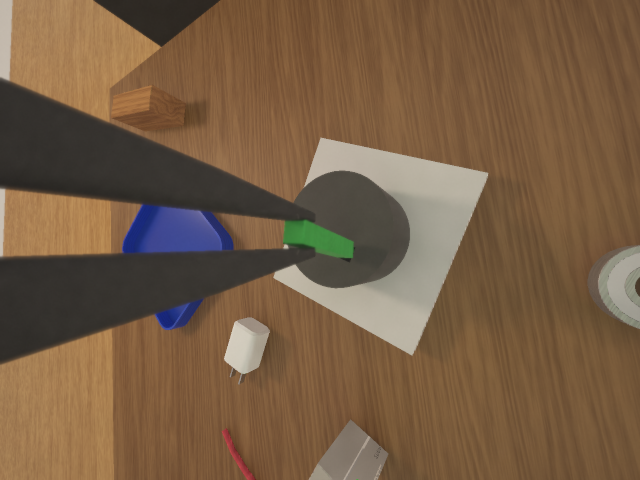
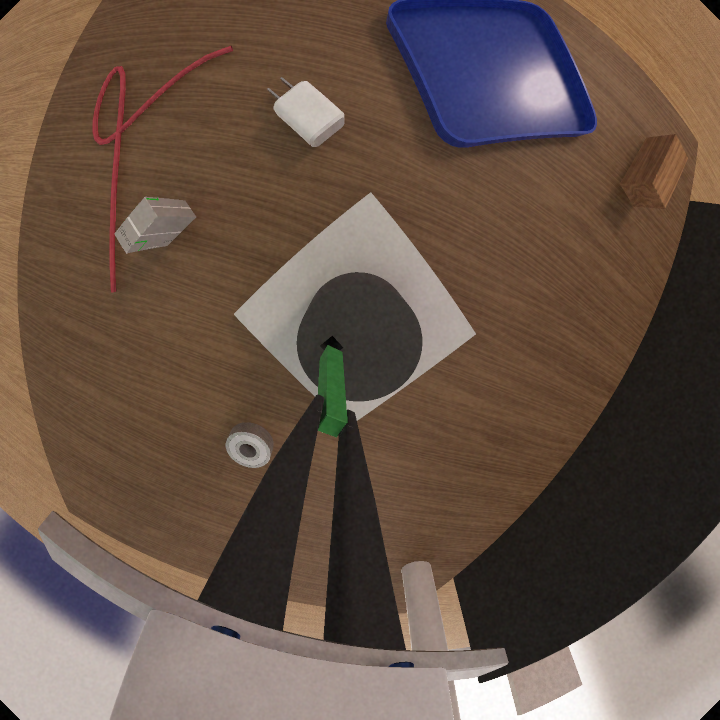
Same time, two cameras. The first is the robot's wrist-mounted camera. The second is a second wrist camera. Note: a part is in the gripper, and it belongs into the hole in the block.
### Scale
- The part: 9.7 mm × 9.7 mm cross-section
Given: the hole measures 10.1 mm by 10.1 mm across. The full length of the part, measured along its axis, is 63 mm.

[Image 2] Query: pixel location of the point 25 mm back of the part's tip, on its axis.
(331, 377)

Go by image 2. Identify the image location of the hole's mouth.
(331, 346)

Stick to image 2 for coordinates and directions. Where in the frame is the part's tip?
(331, 354)

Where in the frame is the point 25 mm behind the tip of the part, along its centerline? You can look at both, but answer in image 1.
(329, 244)

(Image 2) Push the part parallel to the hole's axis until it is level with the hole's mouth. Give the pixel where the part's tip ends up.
(331, 351)

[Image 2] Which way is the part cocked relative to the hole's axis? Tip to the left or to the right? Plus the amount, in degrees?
3° left

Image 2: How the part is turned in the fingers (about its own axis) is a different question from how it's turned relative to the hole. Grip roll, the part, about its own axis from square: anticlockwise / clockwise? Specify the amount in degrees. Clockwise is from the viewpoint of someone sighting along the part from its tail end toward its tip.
0°

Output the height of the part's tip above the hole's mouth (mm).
5.4

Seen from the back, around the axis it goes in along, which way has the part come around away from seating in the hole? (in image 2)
Counterclockwise

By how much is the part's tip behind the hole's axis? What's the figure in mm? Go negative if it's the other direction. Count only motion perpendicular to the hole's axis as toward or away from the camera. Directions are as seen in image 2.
2.8

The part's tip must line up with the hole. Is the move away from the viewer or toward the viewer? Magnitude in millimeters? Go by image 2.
2.8 mm toward

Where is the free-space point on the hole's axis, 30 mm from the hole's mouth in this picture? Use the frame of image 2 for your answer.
(328, 368)

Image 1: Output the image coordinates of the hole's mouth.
(345, 252)

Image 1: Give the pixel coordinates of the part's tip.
(345, 249)

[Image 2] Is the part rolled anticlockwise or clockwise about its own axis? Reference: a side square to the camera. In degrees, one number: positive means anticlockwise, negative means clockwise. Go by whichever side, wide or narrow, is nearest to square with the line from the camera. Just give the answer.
-28

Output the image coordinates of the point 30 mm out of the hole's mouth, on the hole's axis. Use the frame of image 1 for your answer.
(323, 250)

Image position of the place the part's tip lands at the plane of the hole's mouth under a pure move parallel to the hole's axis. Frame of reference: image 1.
(349, 250)

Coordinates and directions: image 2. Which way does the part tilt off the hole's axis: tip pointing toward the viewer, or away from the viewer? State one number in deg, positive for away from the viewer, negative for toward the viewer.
-5

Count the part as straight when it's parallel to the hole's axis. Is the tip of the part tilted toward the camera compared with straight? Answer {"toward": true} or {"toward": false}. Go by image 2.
{"toward": true}

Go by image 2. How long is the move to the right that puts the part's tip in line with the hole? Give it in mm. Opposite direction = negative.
-0.4

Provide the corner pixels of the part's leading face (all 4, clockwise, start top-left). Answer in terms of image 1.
(339, 242), (353, 242), (352, 257), (338, 256)
